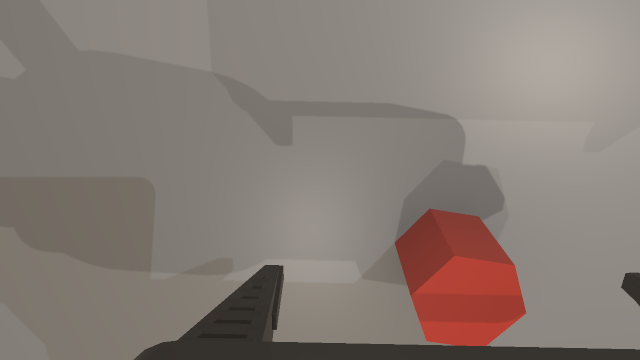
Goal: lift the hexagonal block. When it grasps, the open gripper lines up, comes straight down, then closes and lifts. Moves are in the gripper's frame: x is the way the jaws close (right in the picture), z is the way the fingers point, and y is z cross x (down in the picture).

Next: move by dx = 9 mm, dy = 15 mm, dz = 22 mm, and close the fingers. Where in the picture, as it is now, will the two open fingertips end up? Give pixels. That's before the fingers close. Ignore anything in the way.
(317, 273) and (595, 279)

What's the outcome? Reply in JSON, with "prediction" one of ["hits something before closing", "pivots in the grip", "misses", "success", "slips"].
{"prediction": "success"}

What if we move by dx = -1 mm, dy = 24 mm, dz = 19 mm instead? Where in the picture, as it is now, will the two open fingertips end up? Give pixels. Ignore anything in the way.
(286, 301) and (564, 307)

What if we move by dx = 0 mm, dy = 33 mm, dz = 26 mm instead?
(290, 310) and (550, 315)

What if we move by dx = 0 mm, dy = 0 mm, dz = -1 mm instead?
(283, 274) and (624, 281)
